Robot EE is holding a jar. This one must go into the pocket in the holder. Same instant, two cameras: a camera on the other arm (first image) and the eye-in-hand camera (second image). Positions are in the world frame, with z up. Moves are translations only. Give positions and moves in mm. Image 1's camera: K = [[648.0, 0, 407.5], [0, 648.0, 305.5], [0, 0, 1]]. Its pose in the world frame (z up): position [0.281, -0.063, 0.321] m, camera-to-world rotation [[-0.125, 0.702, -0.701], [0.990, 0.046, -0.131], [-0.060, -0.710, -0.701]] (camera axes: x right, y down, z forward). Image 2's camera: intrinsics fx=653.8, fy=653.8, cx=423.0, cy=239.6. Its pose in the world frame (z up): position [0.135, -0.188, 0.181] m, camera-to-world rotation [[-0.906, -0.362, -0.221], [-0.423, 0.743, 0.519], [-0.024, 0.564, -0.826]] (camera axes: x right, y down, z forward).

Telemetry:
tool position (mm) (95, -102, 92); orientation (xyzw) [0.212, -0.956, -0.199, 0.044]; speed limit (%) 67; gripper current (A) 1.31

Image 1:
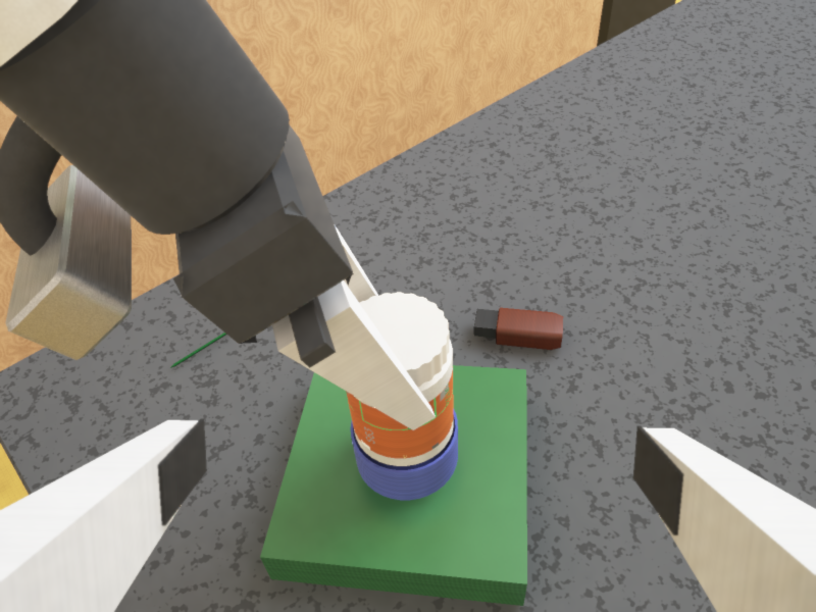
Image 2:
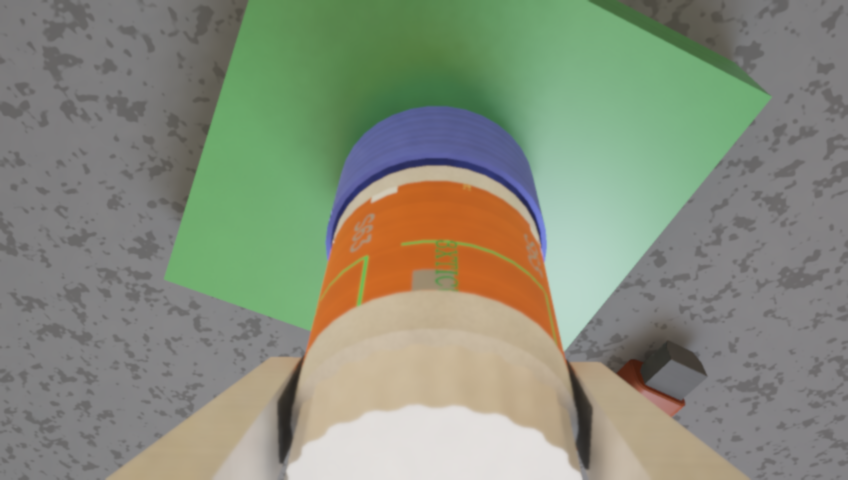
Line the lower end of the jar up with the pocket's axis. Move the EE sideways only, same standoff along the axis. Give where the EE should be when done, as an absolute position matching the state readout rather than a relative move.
(95, -102, 92)

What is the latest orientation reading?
[0.212, -0.956, -0.199, 0.044]
